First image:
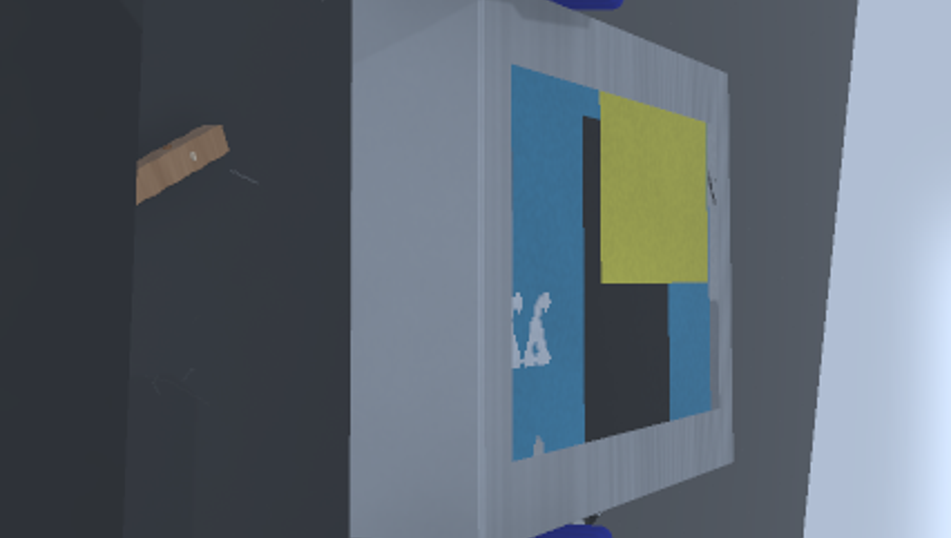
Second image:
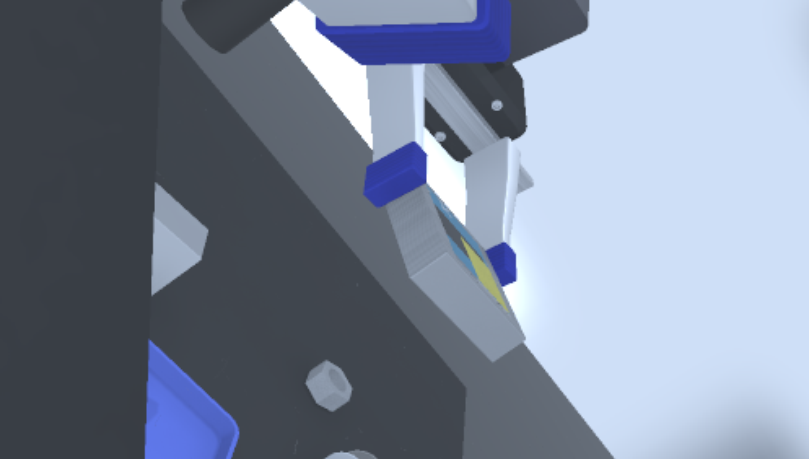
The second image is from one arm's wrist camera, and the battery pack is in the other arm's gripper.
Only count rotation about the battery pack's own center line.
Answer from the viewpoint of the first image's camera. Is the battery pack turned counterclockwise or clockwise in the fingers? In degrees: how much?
Counterclockwise, 2°
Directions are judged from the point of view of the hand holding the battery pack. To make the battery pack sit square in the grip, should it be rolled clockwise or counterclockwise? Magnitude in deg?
Clockwise, 2°
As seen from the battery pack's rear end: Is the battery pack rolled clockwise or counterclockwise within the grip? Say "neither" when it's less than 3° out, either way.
neither
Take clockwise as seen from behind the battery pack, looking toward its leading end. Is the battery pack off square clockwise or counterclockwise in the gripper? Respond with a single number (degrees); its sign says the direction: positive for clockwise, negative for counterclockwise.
-2
